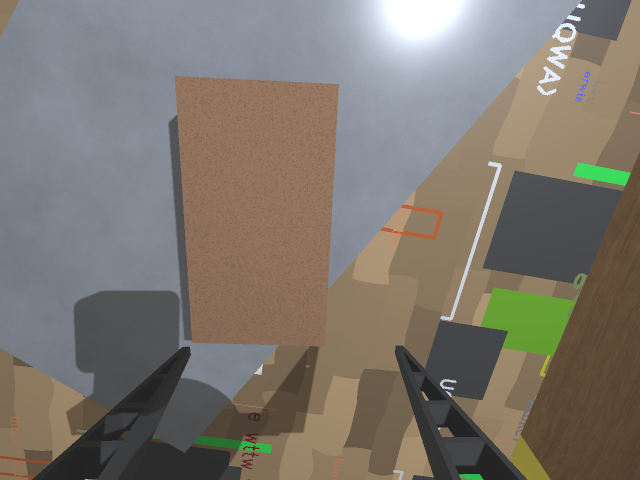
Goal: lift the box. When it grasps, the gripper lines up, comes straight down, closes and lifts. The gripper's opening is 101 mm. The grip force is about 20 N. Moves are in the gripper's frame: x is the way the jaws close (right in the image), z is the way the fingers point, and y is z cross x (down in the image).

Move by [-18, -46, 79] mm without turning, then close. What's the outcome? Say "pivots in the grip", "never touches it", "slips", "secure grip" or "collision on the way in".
secure grip

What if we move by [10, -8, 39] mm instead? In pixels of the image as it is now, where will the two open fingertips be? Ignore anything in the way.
[227, 300] and [399, 299]

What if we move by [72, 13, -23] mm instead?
[339, 405] and [563, 403]

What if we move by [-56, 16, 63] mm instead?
[137, 317] and [290, 316]

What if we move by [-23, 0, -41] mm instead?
[98, 412] and [359, 409]
